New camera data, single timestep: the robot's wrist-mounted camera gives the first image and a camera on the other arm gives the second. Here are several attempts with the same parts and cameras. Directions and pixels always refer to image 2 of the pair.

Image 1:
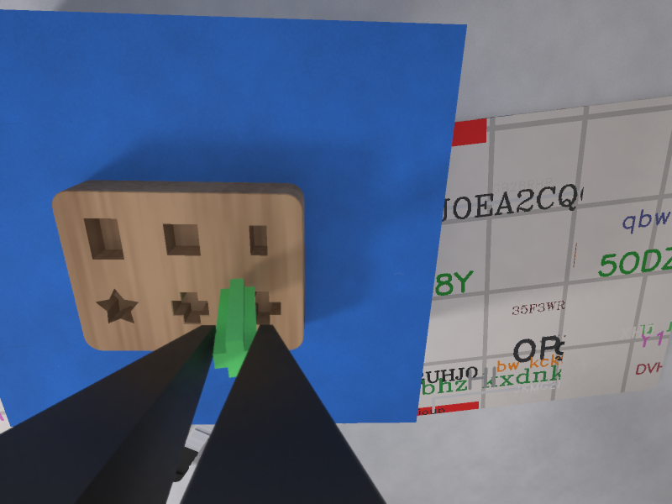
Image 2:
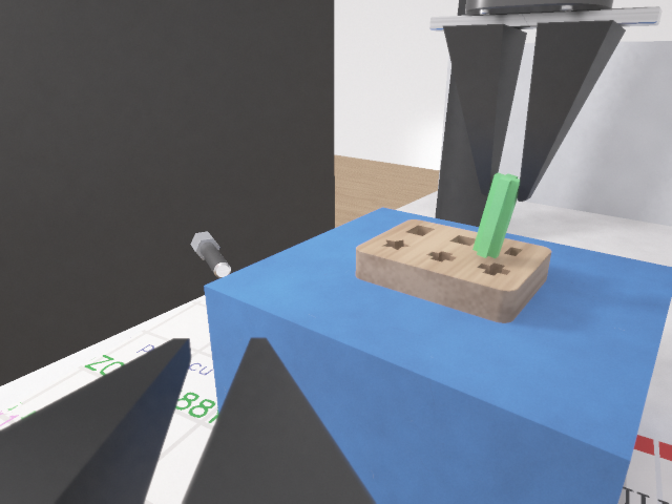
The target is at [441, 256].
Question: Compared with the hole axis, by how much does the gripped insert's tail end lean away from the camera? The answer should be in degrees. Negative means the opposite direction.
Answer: -3.5

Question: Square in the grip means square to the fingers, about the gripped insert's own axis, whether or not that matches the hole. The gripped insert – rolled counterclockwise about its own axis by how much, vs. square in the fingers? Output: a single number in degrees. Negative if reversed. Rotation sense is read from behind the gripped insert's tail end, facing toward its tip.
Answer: 0.0

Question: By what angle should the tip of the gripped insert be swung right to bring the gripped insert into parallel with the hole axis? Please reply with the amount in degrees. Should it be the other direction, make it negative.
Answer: +8.7
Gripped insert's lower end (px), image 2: [485, 252]

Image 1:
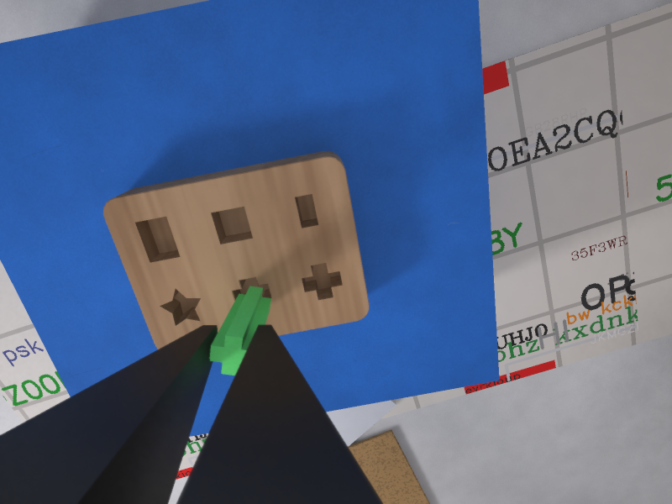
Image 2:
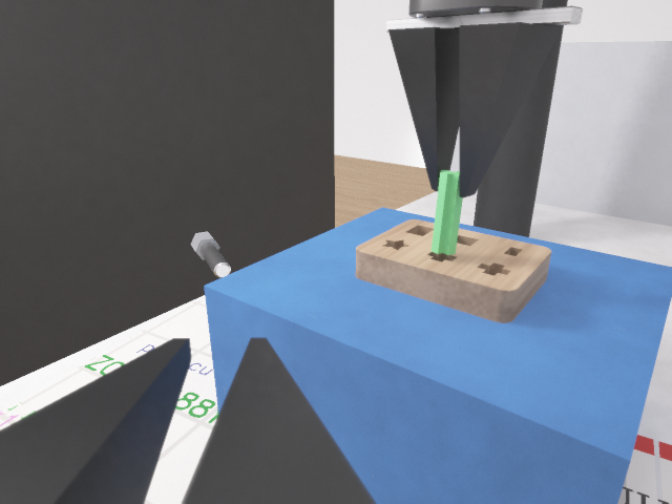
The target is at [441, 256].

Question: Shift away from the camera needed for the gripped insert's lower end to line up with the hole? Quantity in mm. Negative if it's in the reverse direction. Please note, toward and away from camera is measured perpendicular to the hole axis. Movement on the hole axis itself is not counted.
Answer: +1.9

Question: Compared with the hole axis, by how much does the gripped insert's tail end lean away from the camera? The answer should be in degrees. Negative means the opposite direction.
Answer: +4.5

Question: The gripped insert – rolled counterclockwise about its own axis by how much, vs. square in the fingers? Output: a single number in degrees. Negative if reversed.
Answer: -9.1

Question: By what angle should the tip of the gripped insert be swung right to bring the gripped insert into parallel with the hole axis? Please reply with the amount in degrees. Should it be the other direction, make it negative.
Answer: +2.0
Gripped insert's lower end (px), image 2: [443, 251]

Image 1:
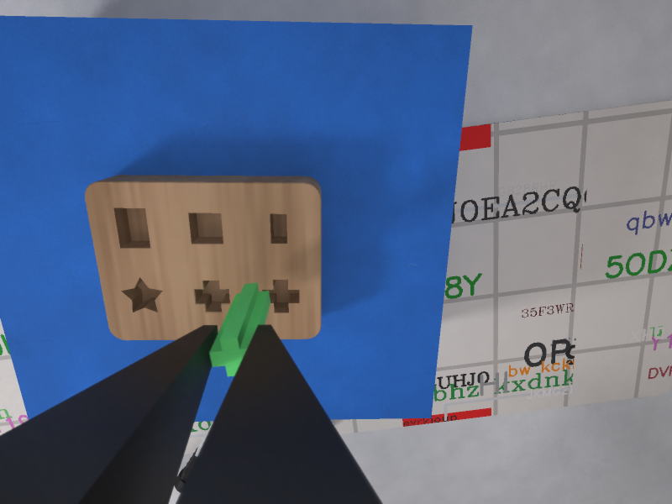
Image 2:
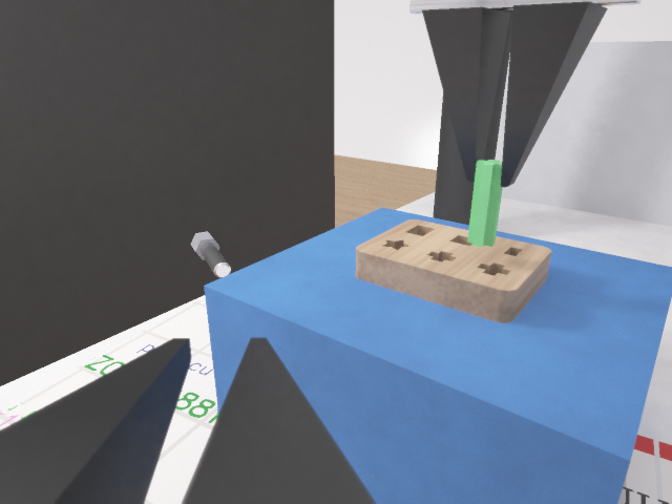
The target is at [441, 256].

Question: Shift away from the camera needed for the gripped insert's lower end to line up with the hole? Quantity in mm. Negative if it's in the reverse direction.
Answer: +3.1

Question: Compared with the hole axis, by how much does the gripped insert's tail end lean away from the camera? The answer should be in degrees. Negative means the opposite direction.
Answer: +0.2

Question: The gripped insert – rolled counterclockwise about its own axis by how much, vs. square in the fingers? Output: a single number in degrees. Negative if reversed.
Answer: +5.8

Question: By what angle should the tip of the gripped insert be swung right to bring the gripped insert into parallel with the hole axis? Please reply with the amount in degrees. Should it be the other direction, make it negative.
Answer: +0.3
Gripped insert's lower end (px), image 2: [481, 242]

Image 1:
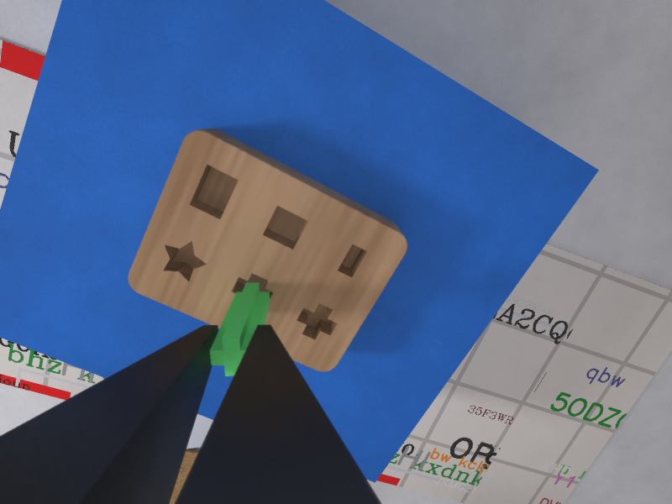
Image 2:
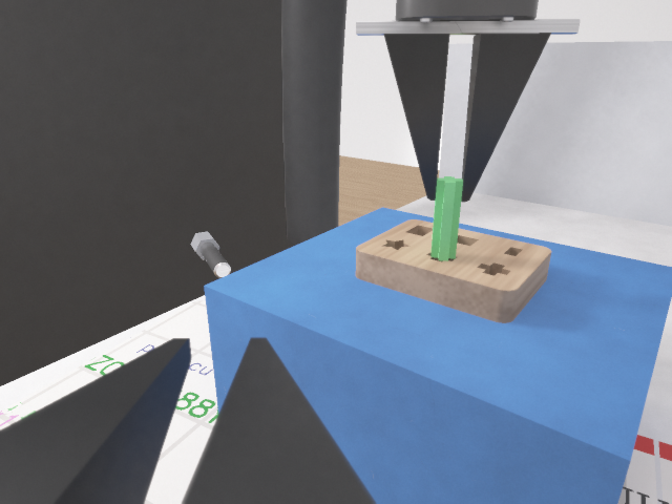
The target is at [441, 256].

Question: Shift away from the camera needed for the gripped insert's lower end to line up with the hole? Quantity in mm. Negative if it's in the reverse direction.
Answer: +2.0

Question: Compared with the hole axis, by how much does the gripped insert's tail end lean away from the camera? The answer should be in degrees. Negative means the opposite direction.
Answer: -0.2

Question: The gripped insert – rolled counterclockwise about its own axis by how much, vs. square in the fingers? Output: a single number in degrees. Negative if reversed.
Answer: 0.0

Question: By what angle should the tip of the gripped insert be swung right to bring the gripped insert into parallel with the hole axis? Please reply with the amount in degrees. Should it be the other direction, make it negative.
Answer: 0.0
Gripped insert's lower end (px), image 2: [442, 256]

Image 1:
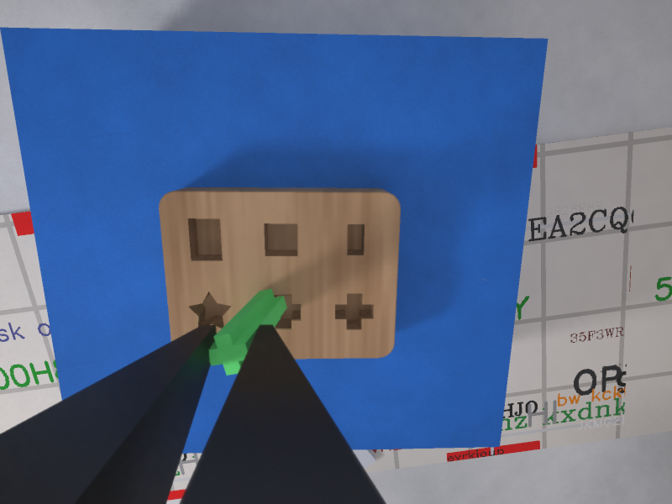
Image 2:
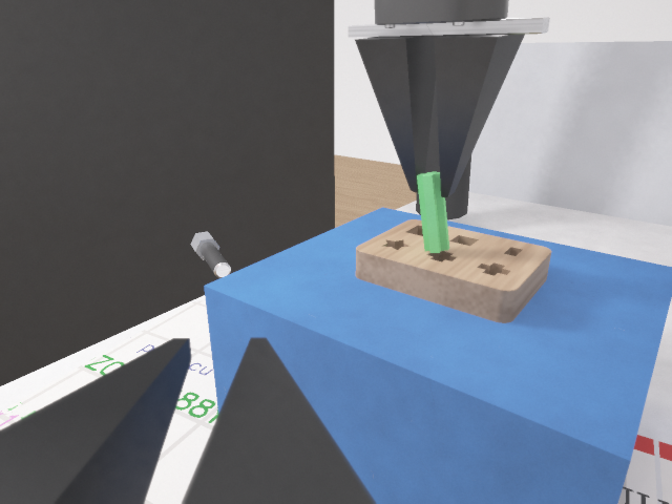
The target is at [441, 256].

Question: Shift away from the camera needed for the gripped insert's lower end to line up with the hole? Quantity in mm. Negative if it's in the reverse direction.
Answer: -5.5

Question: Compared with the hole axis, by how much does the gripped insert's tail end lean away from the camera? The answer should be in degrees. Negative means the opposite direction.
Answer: +4.4

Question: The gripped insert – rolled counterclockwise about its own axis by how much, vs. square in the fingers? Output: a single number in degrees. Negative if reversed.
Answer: +15.0

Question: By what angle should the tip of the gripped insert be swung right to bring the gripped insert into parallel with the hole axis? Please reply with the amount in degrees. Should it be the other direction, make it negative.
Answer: -9.8
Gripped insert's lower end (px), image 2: [437, 249]

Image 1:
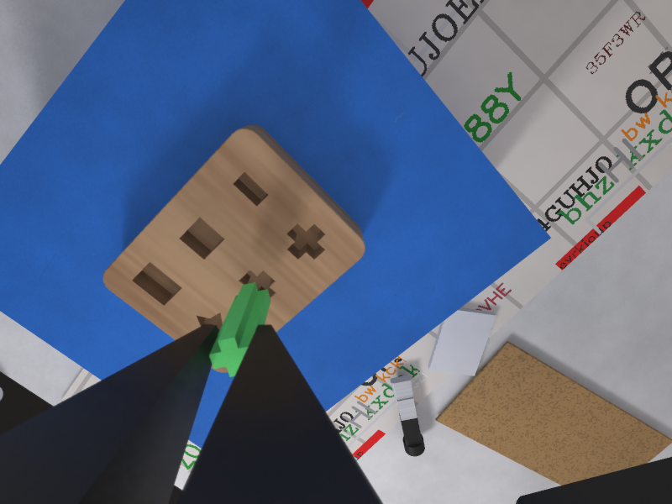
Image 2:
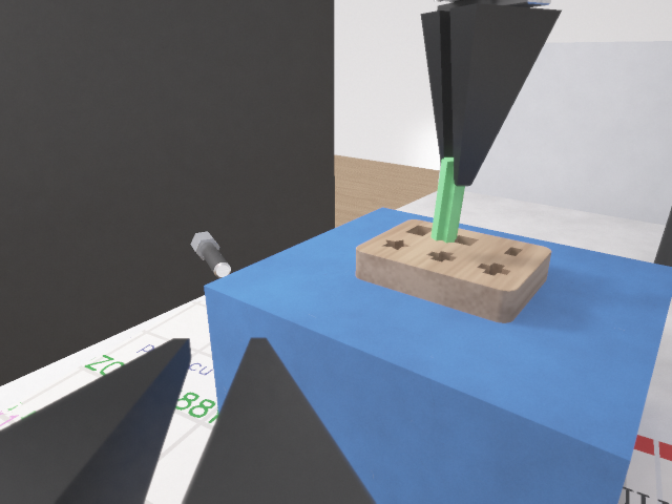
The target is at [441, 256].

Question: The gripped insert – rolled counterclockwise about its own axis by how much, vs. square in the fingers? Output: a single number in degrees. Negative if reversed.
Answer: +12.1

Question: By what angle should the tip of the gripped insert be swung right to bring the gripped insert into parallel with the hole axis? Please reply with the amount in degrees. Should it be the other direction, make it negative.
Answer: +3.3
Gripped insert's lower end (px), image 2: [443, 238]
